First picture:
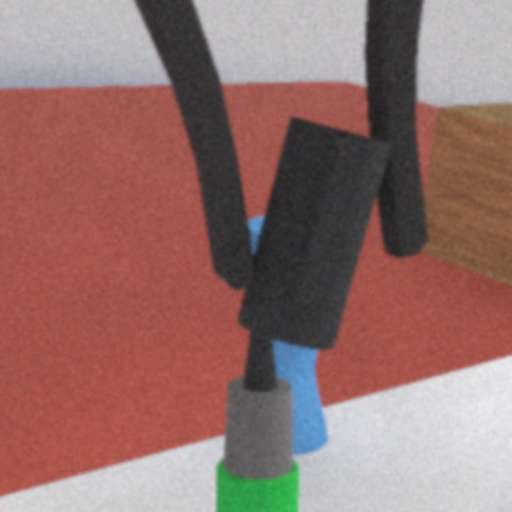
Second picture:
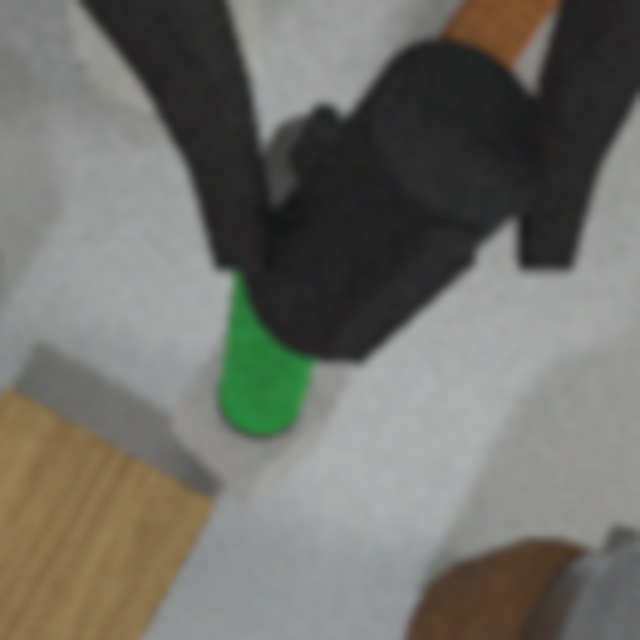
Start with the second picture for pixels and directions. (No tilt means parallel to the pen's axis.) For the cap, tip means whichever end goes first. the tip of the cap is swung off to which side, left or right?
left
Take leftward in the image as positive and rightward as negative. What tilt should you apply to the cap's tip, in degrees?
-14°
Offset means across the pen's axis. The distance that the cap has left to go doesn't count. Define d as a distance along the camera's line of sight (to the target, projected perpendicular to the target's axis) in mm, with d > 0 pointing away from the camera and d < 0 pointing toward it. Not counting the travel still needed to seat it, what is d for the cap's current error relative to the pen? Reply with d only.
-19.0
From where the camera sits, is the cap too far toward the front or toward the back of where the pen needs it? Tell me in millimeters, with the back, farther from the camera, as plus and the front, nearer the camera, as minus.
-19.0 mm
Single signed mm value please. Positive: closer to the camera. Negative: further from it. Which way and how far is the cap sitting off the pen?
19.0
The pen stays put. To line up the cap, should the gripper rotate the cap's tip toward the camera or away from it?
Rotate the tip 8° away from the camera.
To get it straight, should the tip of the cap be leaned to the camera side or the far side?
Lean it 8° to the far side.
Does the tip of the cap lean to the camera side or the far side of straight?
It leans to the camera side, by 8°.
